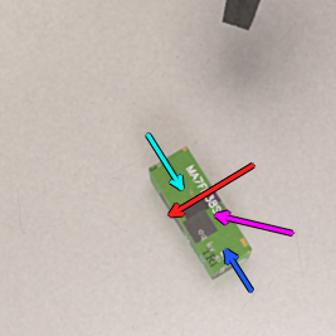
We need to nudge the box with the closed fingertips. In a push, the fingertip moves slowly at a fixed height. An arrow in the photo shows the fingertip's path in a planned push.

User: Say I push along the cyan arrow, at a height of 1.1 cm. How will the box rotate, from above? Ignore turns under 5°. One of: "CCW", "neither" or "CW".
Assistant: neither
